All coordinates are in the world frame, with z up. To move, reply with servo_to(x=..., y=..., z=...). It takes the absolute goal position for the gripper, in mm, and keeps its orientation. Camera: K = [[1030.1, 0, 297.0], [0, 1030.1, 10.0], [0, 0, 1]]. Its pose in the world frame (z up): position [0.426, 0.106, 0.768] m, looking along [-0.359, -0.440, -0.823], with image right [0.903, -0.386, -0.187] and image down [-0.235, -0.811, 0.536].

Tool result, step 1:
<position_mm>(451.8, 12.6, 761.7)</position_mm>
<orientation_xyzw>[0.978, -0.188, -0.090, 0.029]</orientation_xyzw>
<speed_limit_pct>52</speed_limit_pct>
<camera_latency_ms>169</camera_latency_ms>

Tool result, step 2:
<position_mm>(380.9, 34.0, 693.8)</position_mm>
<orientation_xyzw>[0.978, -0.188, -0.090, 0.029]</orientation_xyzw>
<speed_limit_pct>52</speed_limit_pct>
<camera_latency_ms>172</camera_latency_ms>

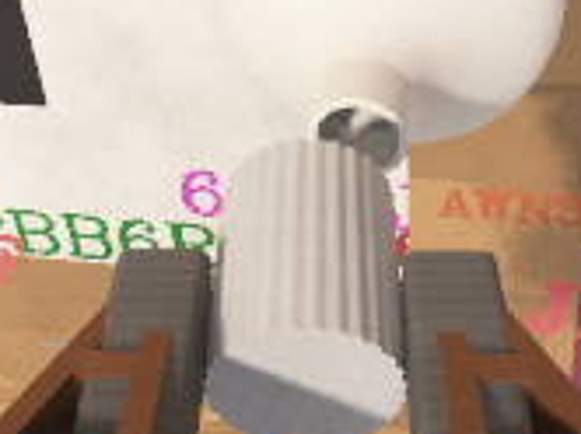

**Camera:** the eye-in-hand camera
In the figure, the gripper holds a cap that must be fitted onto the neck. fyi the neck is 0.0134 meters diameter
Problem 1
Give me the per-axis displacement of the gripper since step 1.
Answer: (-70.9, 21.4, -67.9)
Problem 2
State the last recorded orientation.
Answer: [0.978, -0.188, -0.090, 0.029]
